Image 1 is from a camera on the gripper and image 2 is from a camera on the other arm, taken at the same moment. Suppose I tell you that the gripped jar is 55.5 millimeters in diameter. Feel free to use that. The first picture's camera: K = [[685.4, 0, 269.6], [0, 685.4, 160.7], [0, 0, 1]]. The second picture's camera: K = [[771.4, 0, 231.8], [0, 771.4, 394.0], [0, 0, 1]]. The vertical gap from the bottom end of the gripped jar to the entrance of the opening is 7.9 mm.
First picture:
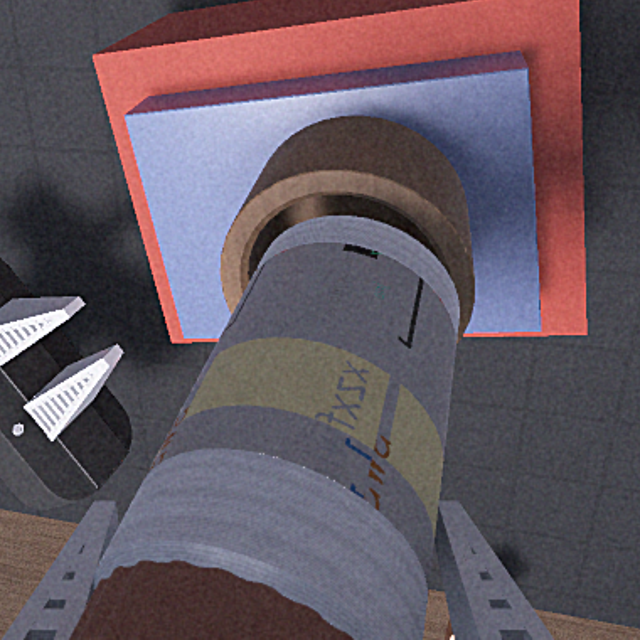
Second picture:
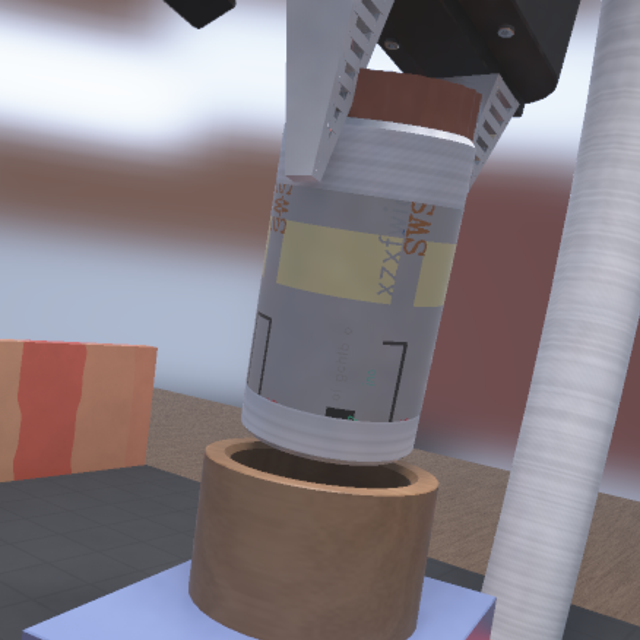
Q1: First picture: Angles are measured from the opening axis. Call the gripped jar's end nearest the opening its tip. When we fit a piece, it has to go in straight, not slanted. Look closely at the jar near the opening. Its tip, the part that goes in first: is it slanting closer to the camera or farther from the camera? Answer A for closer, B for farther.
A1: A

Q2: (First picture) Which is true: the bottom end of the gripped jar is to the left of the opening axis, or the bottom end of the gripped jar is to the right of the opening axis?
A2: right

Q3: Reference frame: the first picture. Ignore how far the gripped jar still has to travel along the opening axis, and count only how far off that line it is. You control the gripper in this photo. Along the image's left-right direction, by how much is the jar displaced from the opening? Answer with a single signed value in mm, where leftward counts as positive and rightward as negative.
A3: -4.2 mm

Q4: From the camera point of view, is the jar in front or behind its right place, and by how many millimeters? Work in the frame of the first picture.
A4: In front, 3.1 mm

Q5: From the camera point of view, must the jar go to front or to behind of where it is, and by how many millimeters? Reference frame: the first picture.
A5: To behind, 3.1 mm
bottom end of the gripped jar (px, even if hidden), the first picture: (356, 297)
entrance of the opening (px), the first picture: (342, 287)
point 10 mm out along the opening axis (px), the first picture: (338, 307)
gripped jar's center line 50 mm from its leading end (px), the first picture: (309, 444)
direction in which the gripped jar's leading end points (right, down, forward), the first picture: [0.30, -0.47, 0.83]
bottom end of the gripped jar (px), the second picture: (325, 435)
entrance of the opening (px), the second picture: (320, 462)
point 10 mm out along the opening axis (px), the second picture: (324, 431)
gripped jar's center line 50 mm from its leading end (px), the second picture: (352, 281)
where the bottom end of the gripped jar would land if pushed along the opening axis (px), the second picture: (321, 459)
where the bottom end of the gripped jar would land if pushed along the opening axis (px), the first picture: (358, 281)

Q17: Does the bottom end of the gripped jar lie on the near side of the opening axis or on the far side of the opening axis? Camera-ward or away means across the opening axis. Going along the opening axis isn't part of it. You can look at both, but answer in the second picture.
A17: far side
